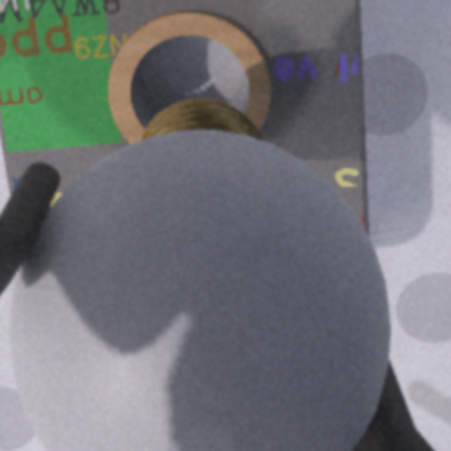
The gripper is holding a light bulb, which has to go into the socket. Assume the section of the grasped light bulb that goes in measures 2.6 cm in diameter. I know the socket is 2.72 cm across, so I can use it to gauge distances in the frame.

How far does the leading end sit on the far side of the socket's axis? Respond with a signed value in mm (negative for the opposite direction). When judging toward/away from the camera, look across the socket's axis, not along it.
6.0
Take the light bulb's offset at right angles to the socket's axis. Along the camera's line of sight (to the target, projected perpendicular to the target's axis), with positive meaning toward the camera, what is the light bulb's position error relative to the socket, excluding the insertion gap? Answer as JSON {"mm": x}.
{"mm": -6.0}
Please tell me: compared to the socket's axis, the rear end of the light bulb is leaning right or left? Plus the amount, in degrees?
0.6° right
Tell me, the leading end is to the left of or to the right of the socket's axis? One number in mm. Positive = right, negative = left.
3.0
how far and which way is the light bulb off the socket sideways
3.0 mm right
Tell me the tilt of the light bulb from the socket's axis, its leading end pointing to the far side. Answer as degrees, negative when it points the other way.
-0.5
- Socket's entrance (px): (189, 93)
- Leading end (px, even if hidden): (200, 156)
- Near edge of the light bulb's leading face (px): (203, 100)
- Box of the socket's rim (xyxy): [130, 34, 249, 149]
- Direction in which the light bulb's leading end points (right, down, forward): [-0.02, -0.27, 0.96]
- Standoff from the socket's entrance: 24.0 mm
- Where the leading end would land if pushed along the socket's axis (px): (201, 119)
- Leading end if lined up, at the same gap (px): (186, 127)
